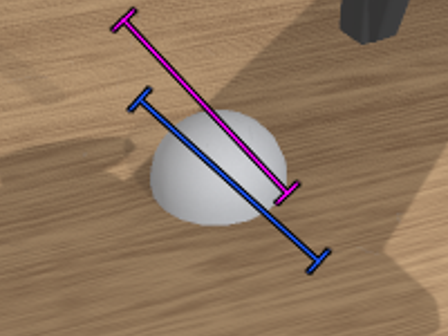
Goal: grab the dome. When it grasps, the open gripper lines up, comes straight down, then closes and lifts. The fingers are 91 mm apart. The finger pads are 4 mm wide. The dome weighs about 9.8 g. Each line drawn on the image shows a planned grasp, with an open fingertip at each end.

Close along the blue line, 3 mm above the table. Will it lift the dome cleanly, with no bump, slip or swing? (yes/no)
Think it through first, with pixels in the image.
Open fingertips: (139, 99) and (318, 261)
Way in: clear.
The fingers overlap it by 17 mm from their tips.
Width at the pads: 38 mm
Once gripped, the pads press on it about 15° from head-on.
Weight: about 9.8 g
Center of mass: (217, 158), 1 mm horizontally from the middle of where it's gripped
The pads can hold that.
Answer: yes
